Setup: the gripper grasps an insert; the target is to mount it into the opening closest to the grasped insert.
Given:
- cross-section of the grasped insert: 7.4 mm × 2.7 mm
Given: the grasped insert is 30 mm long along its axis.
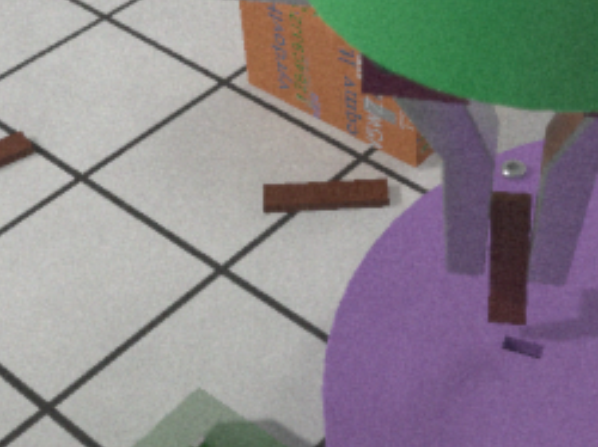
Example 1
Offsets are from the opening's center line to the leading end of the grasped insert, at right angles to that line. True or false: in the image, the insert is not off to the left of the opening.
False
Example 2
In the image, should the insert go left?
No
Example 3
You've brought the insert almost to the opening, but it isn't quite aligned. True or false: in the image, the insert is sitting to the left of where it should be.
True
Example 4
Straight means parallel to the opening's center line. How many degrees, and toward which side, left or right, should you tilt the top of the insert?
3 degrees, right
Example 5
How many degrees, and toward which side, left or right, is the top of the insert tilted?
3 degrees, left
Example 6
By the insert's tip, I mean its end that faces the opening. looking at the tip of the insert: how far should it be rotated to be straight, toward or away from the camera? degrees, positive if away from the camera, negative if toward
+7°
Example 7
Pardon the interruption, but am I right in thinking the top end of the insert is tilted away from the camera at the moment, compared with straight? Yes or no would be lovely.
Yes
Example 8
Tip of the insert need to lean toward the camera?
No
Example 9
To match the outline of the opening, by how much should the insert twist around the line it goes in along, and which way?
Clockwise, 12°.
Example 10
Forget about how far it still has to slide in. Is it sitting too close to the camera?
No
